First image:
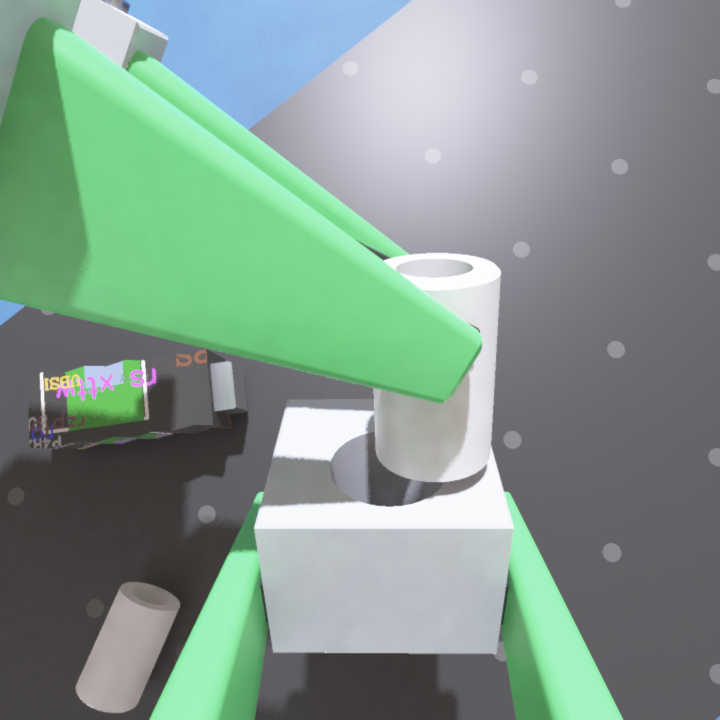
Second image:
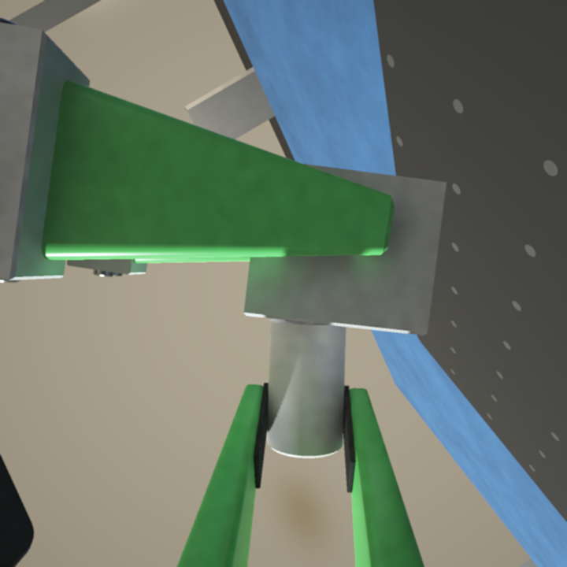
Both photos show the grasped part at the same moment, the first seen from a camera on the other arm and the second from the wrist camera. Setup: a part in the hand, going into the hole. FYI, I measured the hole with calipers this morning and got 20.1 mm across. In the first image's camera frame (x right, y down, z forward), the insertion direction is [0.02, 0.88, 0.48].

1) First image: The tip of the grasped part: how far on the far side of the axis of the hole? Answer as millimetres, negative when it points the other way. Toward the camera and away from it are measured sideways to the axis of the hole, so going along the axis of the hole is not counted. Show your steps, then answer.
The first image: leading end at [432, 448], hole at [388, 465]
The second image: leading end at [307, 321], hole at [307, 313]
Let g be the gap along the axis, d the offset away from the first image's camera, and s the offset to the right in the first image
s ≈ 7.3 mm
In the first image it looks 2.8 mm out along the axis: 0.78 g + 0.63 d - 0.03 s = 2.8
In the second image it looks 0.4 mm across the axis (right is positive): 0.99 d - 0.16 s = 0.4
Solving: g = 2.6 mm, d = 1.6 mm
Final answer: 1.6
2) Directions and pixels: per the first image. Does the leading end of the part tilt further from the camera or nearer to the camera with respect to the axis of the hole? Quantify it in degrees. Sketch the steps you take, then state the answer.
If it were straight, the part would be seen about 53° from end-on
It's seen about 58° from end-on
Its back end leans 58 - 53 = 5° further from the camera, so its leading end points nearer to the camera
Final answer: nearer, 5 degrees
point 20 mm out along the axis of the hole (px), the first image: [388, 361]
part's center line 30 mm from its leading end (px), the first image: [434, 274]
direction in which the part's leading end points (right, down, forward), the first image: [0.04, 0.92, 0.40]
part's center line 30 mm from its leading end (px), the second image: [304, 439]
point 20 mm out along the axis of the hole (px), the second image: [297, 397]
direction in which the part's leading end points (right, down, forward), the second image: [0.03, -1.00, -0.02]
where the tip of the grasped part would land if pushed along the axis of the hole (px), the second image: [309, 310]
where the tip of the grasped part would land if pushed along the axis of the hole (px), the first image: [431, 461]
